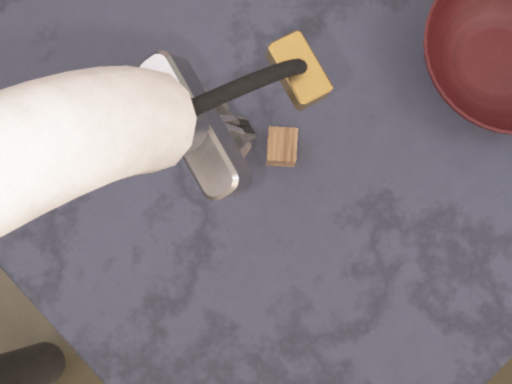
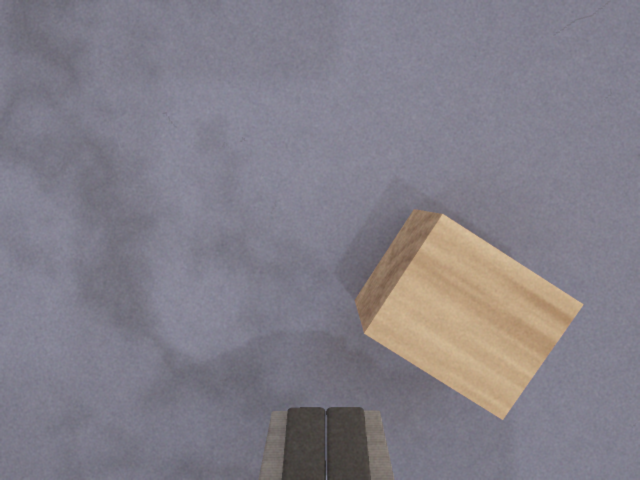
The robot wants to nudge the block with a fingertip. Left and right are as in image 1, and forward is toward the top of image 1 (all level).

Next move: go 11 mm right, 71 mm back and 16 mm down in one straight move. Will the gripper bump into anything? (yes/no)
no
